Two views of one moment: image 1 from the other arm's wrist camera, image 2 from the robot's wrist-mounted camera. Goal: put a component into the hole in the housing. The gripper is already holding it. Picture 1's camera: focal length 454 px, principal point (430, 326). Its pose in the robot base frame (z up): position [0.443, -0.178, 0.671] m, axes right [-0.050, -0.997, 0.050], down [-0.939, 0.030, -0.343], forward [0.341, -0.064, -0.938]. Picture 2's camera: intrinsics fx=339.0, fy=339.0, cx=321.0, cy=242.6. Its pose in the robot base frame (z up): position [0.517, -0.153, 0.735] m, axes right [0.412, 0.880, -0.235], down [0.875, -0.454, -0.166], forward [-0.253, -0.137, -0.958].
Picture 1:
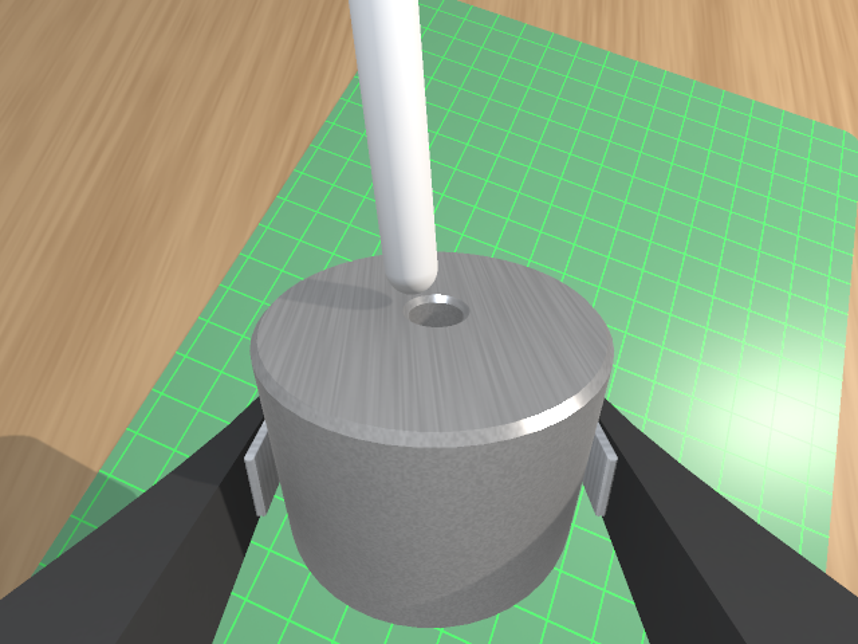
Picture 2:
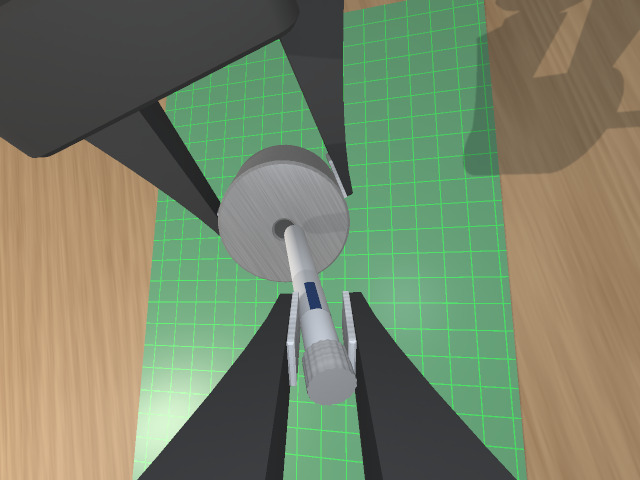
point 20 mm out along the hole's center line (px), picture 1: (438, 181)
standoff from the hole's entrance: 2.8 mm
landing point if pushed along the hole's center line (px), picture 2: (293, 228)
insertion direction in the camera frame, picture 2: [-0.08, -0.42, 0.90]
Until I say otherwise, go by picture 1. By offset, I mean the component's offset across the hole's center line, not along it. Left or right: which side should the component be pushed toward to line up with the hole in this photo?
right
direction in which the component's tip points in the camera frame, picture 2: [-0.17, -0.42, 0.89]
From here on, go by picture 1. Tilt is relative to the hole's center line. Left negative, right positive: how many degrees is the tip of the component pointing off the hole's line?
5°
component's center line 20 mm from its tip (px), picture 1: (399, 158)
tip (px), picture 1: (413, 291)
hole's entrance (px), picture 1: (436, 309)
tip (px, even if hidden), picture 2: (293, 231)
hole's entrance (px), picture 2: (284, 230)
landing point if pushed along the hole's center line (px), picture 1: (413, 307)
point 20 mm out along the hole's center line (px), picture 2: (283, 251)
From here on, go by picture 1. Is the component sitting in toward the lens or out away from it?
out
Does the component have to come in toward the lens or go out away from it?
in
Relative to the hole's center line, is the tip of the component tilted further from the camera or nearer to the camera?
nearer
